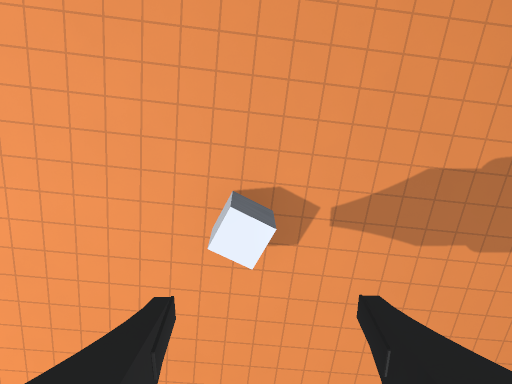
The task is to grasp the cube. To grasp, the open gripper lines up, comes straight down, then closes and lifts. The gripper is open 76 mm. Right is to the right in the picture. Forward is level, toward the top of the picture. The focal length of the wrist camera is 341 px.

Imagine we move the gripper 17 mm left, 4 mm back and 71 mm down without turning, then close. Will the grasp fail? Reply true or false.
false

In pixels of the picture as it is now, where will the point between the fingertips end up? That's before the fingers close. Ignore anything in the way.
(233, 239)

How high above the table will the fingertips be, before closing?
13 mm
